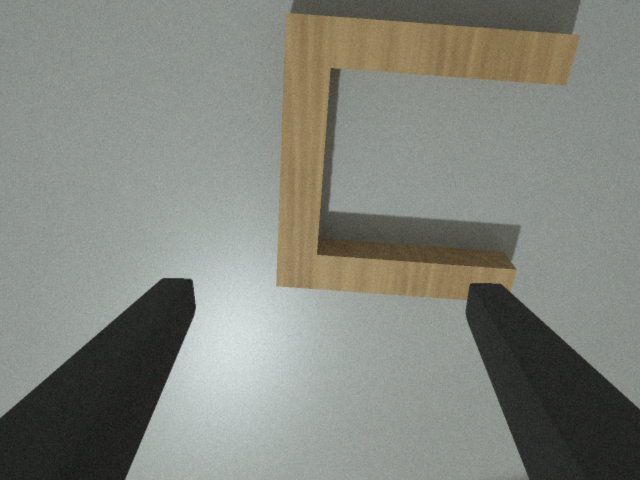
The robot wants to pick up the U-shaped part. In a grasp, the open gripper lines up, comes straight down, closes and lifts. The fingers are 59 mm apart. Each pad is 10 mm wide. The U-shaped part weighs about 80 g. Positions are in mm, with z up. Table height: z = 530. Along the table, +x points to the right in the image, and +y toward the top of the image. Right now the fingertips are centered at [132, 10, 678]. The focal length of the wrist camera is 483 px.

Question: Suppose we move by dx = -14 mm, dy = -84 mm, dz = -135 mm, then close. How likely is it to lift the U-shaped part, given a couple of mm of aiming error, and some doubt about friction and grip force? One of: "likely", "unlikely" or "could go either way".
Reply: unlikely
